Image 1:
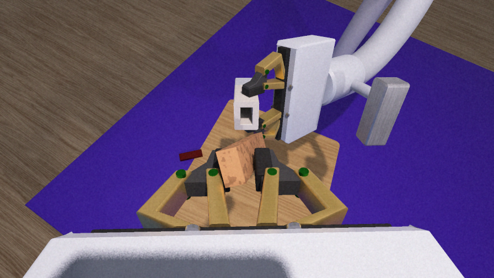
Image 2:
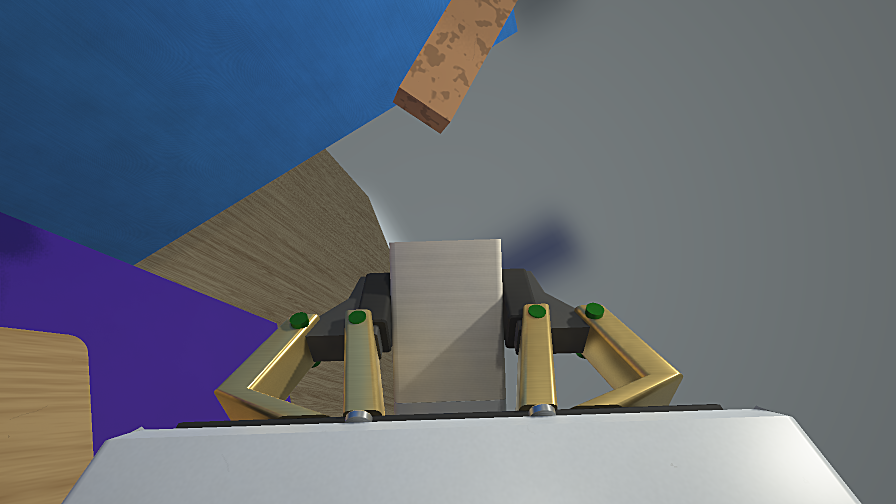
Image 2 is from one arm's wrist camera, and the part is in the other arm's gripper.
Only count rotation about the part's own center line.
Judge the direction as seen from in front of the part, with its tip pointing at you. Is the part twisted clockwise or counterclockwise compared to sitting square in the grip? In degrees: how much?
Clockwise, 14°
